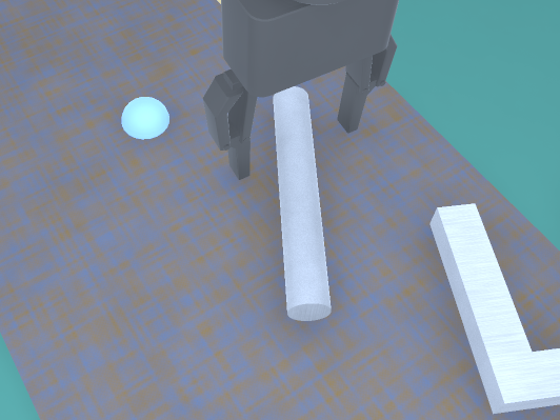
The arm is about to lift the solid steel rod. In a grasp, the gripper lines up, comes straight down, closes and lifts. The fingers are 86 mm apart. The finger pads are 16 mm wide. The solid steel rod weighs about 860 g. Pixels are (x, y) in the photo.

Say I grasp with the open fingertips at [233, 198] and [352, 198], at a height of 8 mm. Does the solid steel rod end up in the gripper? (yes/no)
yes
